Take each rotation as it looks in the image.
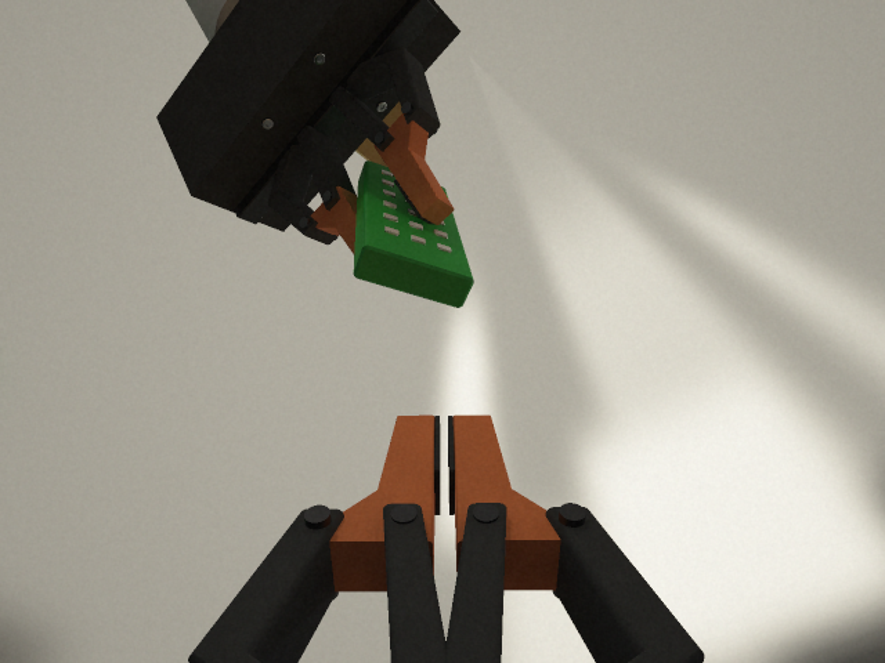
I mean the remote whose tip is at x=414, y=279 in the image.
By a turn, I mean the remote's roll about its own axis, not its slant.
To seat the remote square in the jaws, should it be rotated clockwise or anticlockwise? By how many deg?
23 degrees clockwise
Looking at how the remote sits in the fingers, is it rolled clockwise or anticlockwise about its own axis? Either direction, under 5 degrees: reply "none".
Anticlockwise
